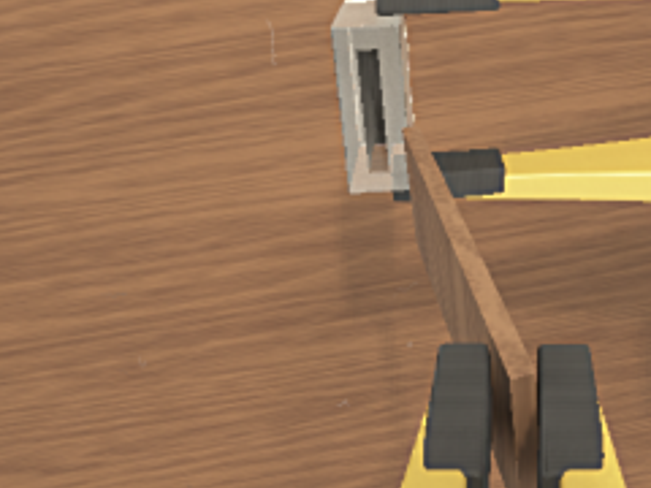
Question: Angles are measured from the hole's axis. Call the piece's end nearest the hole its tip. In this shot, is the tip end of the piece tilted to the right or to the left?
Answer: It's tilted to the left.
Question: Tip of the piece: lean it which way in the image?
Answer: Right
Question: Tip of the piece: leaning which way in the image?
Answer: Left
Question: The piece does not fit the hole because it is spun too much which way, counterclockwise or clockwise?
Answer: counterclockwise
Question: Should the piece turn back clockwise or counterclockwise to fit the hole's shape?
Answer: clockwise
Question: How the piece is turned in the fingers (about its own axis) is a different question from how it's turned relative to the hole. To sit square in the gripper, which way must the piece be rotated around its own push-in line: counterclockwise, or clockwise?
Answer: It must be rotated clockwise, by 3.5 degrees.
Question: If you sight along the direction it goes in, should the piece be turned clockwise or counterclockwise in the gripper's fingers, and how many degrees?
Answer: Clockwise, 3.5 degrees
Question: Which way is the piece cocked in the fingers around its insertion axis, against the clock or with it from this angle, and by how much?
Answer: Against the clock, 3.5°
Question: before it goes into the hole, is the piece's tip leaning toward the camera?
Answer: yes
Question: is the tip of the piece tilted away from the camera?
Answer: no
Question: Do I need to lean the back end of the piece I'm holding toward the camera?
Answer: Yes.
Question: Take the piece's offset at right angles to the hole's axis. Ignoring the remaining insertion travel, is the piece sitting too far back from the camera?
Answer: Yes.
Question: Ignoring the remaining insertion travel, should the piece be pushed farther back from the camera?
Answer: No.
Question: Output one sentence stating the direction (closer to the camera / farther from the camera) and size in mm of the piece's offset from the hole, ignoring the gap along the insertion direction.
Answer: The piece is 9.6 mm farther from the camera.
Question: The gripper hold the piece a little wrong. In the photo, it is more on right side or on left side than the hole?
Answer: Right side
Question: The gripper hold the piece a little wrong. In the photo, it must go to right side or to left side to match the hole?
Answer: Left side
